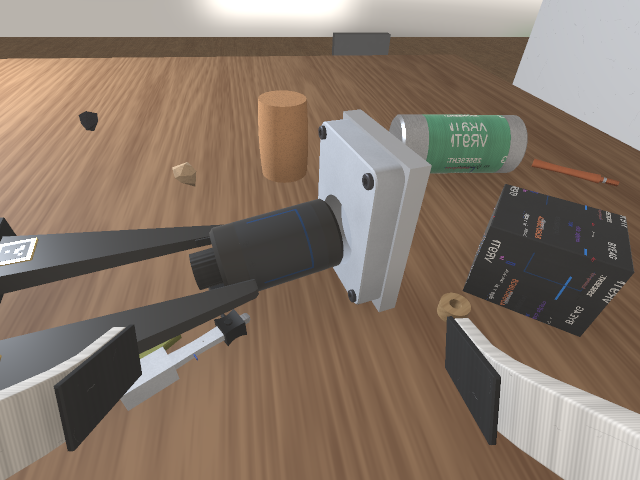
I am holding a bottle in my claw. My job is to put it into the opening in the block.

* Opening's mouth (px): (336, 229)
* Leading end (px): (331, 231)
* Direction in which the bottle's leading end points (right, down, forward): [0.93, -0.28, 0.24]
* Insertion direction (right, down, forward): [0.93, -0.21, 0.30]
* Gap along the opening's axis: 3 mm
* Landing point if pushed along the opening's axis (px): (336, 230)
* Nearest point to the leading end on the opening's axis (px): (331, 230)
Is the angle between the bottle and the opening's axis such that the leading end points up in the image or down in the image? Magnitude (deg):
Up, 4°
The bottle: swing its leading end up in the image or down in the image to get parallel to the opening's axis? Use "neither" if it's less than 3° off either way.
Down
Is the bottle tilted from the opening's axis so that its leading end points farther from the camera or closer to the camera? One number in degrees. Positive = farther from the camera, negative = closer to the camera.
-3
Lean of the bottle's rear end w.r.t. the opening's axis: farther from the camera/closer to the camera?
Farther
